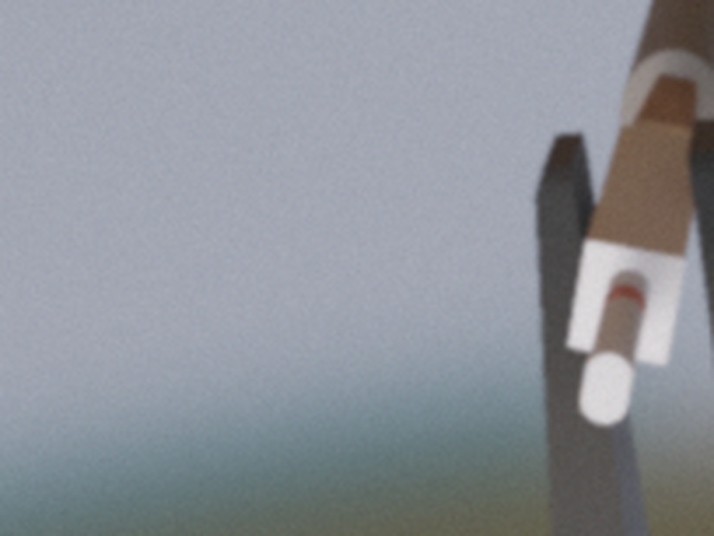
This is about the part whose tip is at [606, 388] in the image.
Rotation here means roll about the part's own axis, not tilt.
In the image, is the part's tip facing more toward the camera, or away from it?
toward

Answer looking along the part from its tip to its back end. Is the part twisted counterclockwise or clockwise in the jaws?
clockwise

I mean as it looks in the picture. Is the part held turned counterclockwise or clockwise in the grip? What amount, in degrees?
clockwise, 17 degrees
